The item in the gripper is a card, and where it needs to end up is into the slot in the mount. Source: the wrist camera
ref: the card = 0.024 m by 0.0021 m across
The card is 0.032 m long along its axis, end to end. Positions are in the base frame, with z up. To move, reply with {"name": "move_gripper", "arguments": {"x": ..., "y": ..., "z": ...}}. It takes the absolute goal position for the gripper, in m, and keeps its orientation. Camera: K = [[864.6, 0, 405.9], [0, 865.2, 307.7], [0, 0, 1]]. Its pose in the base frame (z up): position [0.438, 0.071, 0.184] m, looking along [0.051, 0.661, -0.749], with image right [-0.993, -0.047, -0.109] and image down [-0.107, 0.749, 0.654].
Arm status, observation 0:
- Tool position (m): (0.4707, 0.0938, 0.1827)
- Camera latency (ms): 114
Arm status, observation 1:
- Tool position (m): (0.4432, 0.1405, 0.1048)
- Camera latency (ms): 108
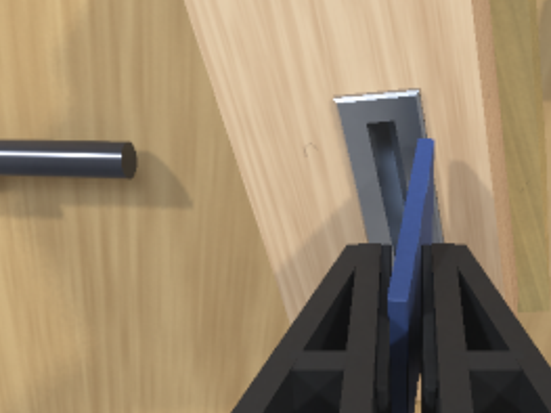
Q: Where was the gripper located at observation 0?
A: (0.4707, 0.0938, 0.1827)
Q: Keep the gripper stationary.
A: {"name": "move_gripper", "arguments": {"x": 0.4432, "y": 0.1405, "z": 0.1048}}
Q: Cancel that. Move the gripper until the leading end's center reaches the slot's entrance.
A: {"name": "move_gripper", "arguments": {"x": 0.4474, "y": 0.1405, "z": 0.1030}}
